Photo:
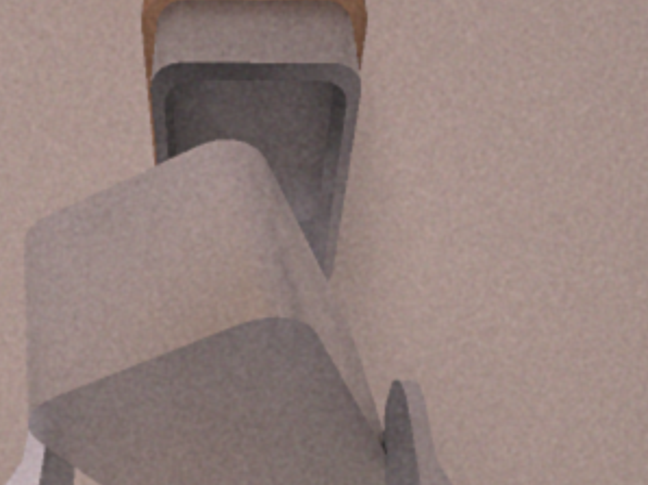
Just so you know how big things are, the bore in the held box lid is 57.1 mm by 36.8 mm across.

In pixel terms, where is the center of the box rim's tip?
(252,193)

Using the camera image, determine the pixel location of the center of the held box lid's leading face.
(206,296)

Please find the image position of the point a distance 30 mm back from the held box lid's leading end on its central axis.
(236,449)

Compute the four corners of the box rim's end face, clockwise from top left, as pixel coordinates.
(147,62), (365,62), (329,290), (168,290)

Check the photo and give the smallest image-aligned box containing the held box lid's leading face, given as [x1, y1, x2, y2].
[3, 122, 358, 411]

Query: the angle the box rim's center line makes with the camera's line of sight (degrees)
42.2°

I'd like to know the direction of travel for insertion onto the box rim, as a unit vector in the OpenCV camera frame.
[0.00, -0.81, 0.58]

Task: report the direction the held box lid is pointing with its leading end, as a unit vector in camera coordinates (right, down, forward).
[-0.17, -0.80, 0.57]

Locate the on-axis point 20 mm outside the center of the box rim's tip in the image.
(254,272)

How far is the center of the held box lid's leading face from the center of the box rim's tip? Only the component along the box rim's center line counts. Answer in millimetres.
25.6 mm

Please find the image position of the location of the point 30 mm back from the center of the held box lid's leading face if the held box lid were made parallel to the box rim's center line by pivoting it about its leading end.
(202,452)

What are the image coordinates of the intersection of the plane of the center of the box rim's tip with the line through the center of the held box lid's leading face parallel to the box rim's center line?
(209,193)

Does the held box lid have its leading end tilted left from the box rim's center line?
yes

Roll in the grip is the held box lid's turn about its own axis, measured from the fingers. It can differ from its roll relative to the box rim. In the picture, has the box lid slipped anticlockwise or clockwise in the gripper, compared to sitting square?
anticlockwise

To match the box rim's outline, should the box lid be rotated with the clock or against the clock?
with

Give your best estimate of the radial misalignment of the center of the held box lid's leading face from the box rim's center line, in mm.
8.2 mm
